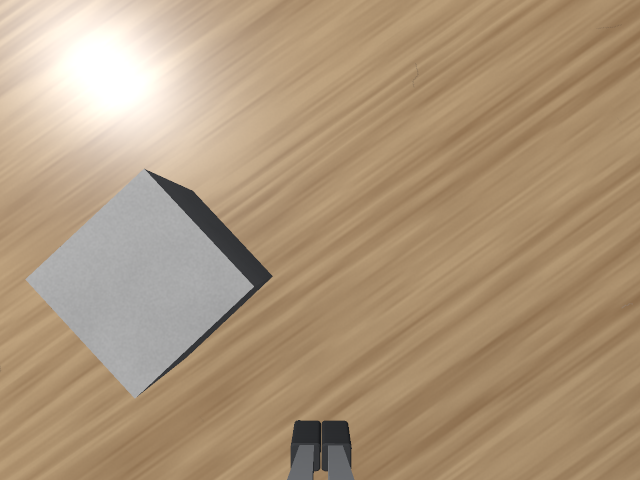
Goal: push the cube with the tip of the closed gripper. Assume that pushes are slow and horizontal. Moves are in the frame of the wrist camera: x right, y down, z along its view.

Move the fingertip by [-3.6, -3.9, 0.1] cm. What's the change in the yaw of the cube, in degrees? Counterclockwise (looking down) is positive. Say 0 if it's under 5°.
0

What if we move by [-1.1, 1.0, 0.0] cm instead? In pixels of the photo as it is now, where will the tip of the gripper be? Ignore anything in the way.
[288, 464]

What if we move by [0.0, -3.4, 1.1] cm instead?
[321, 320]
